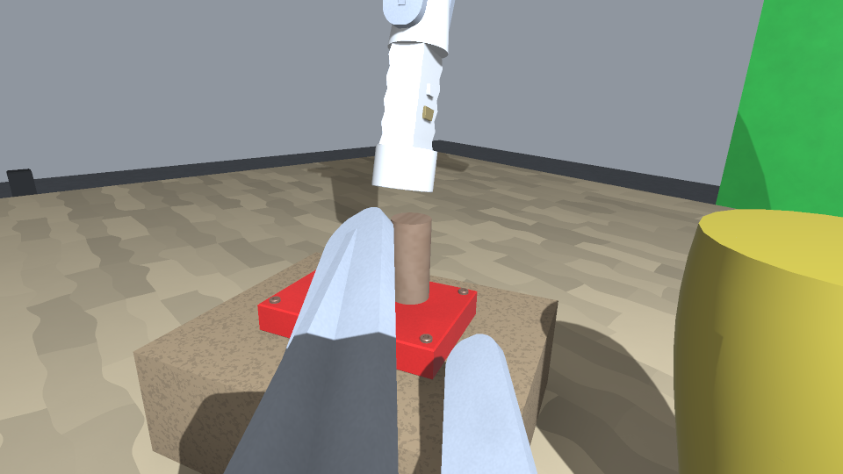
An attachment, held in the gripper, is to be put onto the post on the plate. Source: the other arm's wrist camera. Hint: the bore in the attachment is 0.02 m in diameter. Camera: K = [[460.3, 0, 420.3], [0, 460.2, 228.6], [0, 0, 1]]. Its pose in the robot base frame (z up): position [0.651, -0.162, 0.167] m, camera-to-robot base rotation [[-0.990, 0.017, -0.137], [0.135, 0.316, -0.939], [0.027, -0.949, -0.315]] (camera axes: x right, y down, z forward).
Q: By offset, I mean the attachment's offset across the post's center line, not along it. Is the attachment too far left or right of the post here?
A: left

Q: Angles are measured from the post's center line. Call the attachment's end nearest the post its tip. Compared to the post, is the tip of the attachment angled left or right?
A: Left.

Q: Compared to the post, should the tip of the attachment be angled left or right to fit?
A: Right.

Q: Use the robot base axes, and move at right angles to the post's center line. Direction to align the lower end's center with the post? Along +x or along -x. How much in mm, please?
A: -x, 3.3 mm

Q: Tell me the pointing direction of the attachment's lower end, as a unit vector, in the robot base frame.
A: [0.12, 0.20, -0.97]

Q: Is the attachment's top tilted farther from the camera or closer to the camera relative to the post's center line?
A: farther

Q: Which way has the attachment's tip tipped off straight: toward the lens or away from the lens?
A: Toward the lens, by 12°.

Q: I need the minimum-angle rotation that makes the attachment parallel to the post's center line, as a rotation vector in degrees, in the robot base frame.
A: [-12, 7, 0]

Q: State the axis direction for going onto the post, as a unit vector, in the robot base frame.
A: [0.00, 0.00, -1.00]

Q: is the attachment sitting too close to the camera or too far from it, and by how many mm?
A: too far from the camera, 10.2 mm

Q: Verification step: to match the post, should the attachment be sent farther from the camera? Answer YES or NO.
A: NO
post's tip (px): (411, 218)
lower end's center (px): (402, 188)
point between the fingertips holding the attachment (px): (415, 38)
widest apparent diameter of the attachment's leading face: 61 px
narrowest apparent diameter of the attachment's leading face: 1 px
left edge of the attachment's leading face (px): (371, 185)
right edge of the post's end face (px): (431, 218)
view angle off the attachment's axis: 89°

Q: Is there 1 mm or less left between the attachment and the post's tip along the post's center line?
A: no
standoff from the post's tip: 11.1 mm
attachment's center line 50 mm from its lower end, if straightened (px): (403, 76)
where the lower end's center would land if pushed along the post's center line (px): (401, 211)
